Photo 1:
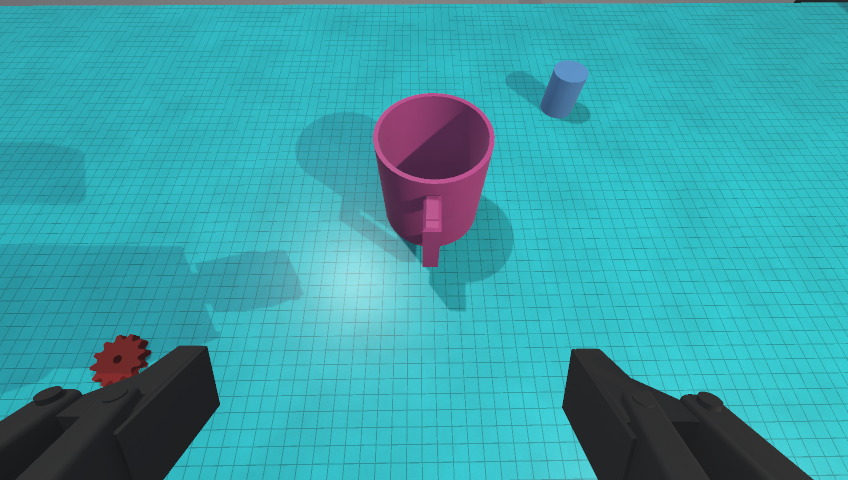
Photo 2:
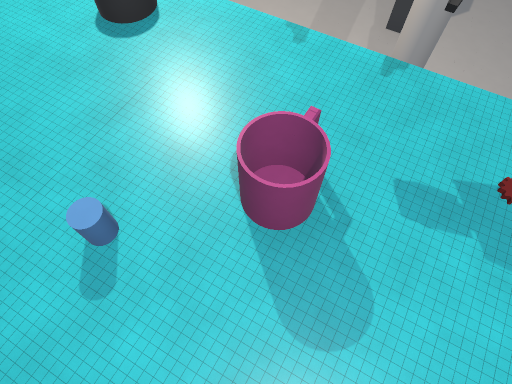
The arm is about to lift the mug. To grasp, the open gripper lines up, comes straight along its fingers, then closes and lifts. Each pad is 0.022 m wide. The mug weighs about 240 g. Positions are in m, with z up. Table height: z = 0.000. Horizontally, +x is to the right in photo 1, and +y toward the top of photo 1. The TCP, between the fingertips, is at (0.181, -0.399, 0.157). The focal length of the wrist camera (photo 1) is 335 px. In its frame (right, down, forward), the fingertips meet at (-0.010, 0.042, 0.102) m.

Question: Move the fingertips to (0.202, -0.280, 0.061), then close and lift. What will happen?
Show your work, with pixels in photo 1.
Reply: Open fingertips: (364, 212) and (512, 214)
Their height above the table: 0.061 m
Way in: clear.
The fingers overlap it by 0.030 m from their tips.
Width at the pads: 0.030 m
Once gripped, the pads press on it head-on.
Weight: about 240 g
Center of mass: (431, 187)
The pads can hold that.
Answer: It's held firmly, and lifts cleanly.

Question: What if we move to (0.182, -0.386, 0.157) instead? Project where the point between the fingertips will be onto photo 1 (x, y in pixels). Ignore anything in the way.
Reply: (395, 333)

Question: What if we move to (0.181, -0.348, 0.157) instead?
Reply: (396, 232)
